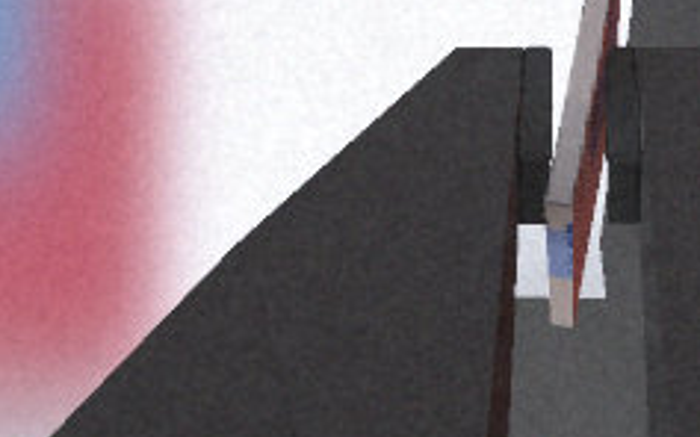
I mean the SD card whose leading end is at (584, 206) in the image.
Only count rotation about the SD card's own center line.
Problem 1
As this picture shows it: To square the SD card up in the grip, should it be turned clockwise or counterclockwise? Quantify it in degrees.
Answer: 10° counterclockwise

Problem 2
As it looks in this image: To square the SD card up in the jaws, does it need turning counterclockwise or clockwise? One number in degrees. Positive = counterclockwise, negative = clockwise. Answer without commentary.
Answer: 10

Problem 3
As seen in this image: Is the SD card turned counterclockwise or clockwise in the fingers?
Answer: clockwise

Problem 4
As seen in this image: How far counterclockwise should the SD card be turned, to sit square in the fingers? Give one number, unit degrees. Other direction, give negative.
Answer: 10
